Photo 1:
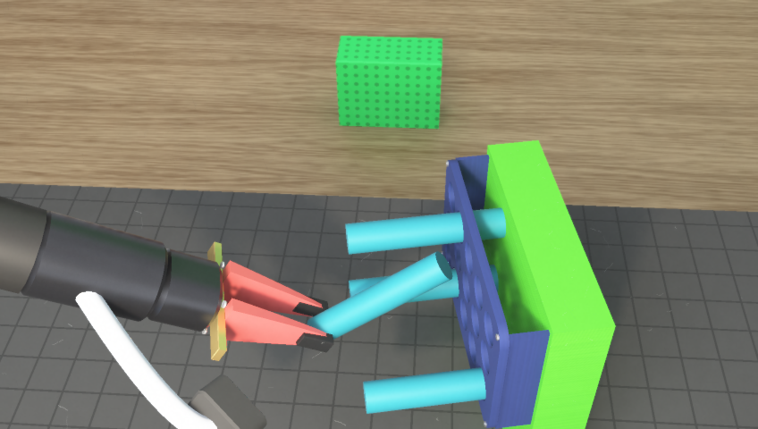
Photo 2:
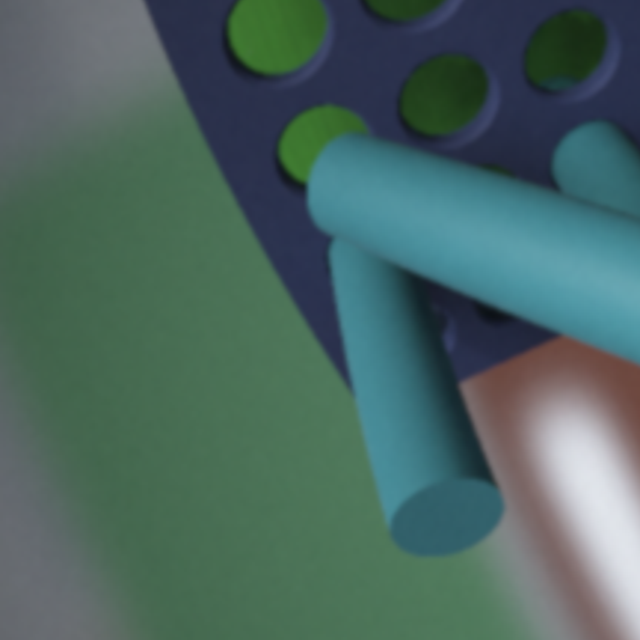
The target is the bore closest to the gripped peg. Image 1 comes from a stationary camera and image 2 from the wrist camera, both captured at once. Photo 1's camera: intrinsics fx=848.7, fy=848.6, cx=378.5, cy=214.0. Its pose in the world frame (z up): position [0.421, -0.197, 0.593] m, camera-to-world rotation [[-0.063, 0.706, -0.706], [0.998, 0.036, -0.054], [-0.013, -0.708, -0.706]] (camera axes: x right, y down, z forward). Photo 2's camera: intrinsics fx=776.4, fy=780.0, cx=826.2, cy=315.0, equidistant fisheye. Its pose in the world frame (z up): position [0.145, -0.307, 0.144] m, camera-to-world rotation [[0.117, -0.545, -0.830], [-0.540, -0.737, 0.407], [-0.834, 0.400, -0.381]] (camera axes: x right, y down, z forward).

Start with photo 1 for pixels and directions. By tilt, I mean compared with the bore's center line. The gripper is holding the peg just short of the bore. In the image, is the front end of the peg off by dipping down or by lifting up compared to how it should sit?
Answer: up
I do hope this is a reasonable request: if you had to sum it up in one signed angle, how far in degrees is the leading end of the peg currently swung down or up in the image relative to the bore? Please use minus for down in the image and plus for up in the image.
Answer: +20°
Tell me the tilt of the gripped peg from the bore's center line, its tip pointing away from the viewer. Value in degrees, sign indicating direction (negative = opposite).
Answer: -28
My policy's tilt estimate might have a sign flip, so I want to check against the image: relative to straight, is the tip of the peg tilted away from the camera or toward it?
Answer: The tip is tilted toward the camera.
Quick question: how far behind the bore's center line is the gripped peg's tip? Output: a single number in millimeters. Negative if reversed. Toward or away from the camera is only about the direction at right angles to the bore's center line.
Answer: 3.2
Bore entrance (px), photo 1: (468, 258)
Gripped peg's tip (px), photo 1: (444, 265)
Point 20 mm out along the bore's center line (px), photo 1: (439, 261)
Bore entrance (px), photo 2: (325, 154)
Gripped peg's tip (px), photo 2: (349, 184)
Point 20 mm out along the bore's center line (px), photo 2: (331, 201)
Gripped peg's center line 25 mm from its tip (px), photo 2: (429, 214)
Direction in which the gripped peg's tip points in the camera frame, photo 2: [-0.92, -0.31, 0.23]
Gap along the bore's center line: 16.7 mm
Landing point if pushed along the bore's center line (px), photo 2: (342, 146)
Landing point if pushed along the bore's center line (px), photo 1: (468, 262)
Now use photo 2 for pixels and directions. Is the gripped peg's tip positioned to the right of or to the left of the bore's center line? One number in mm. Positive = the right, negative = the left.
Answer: 4.1
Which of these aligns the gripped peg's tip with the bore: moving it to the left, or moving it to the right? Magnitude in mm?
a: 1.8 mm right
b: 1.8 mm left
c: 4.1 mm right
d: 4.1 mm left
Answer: d
